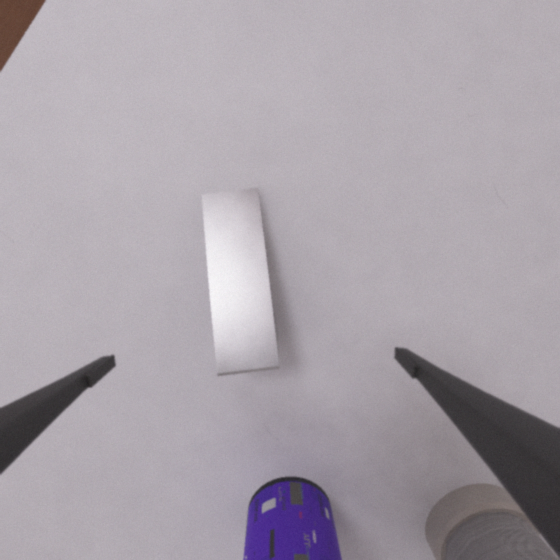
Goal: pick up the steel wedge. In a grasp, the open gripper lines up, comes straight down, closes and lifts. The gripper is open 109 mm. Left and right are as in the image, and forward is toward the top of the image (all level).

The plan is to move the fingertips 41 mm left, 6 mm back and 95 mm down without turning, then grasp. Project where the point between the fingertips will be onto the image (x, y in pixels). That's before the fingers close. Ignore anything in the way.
(207, 304)

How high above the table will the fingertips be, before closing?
10 mm

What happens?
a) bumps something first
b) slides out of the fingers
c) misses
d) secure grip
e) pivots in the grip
d
